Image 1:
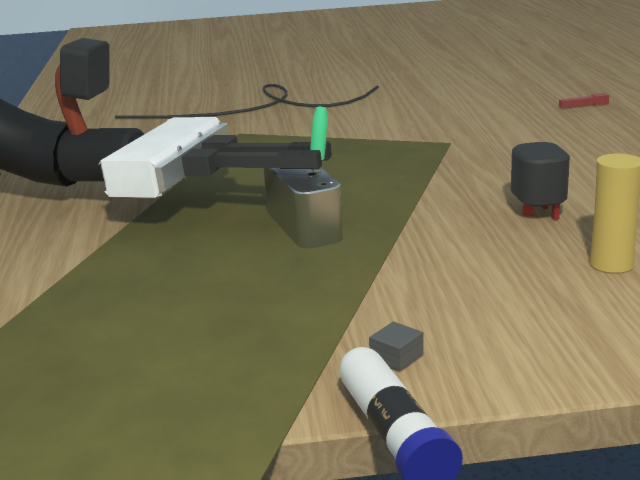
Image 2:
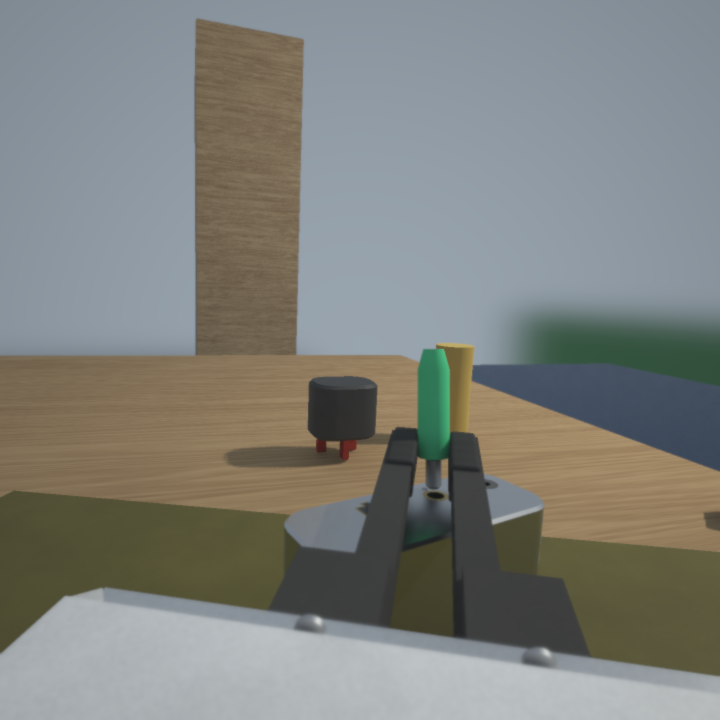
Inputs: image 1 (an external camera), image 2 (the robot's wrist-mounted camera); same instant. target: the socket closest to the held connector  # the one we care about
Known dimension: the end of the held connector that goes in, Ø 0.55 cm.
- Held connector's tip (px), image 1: (315, 171)
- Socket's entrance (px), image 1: (312, 174)
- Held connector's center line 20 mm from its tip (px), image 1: (318, 146)
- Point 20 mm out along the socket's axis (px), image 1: (310, 148)
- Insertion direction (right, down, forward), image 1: [0.05, 0.91, 0.41]
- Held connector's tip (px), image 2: (433, 487)
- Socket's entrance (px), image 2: (435, 495)
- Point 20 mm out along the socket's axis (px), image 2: (439, 440)
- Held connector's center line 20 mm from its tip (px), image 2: (433, 431)
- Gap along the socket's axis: 1.6 mm
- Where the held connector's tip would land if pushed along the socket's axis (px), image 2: (433, 492)
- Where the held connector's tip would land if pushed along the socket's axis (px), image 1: (315, 174)
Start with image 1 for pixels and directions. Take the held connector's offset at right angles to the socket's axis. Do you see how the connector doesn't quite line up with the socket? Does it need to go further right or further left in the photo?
It needs to go further left.
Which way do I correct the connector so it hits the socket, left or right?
left
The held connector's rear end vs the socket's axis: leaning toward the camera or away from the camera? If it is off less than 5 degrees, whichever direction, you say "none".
none
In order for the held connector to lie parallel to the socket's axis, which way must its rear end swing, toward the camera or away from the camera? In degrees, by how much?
0.8 degrees toward
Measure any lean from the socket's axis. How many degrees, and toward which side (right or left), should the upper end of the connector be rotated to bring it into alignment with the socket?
7.8° to the left
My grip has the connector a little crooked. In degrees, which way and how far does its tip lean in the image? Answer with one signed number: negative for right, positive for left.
7.8°
